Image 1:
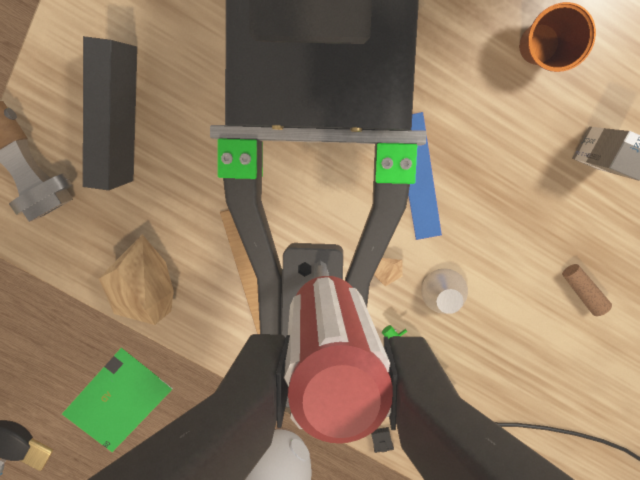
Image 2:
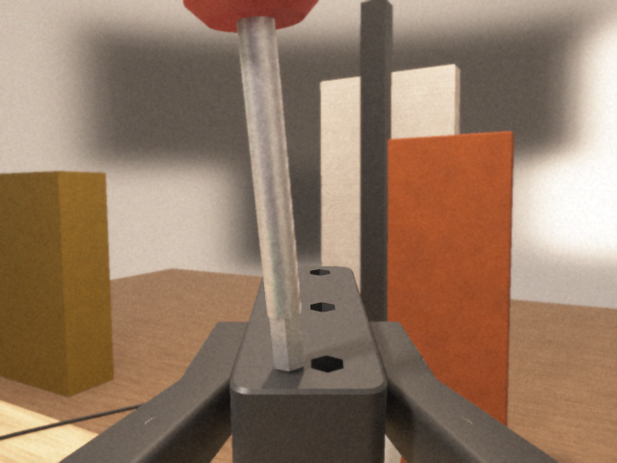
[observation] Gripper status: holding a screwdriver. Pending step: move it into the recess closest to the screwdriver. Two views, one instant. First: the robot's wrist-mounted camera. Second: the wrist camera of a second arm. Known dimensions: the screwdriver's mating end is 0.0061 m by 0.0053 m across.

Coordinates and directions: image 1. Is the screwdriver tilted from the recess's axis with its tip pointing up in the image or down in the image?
Up

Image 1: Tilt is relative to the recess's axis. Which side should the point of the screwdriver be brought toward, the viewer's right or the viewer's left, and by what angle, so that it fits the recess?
The viewer's right, 5°

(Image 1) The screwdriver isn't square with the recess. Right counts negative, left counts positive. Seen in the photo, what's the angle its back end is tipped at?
-5°

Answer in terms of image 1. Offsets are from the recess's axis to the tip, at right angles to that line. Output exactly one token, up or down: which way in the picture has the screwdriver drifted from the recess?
up
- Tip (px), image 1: [320, 267]
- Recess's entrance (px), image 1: [304, 269]
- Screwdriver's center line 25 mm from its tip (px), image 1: [322, 280]
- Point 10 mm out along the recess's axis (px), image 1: [302, 273]
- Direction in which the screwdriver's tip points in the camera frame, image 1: [-0.03, -0.17, 0.99]
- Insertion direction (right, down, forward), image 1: [0.05, -0.14, 0.99]
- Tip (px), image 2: [289, 365]
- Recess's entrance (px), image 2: [327, 363]
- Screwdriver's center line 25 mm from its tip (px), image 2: [276, 229]
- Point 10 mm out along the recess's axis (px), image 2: [327, 312]
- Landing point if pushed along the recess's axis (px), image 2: [289, 367]
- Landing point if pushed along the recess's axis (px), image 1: [320, 267]

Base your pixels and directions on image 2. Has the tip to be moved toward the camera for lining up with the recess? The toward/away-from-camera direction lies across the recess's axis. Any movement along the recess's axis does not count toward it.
No
